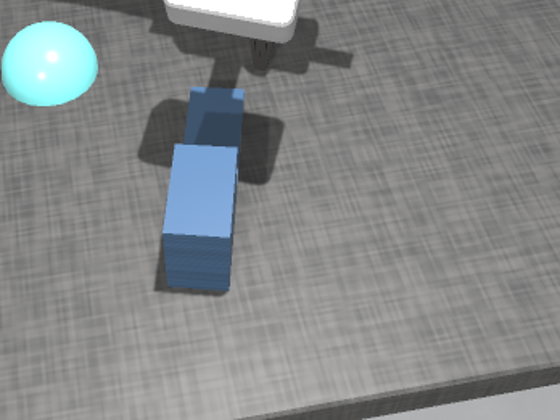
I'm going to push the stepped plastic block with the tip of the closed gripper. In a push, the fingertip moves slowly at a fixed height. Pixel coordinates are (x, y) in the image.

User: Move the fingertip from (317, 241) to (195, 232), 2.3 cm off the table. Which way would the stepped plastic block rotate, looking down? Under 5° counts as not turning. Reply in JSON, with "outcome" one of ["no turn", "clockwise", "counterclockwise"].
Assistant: {"outcome": "clockwise"}
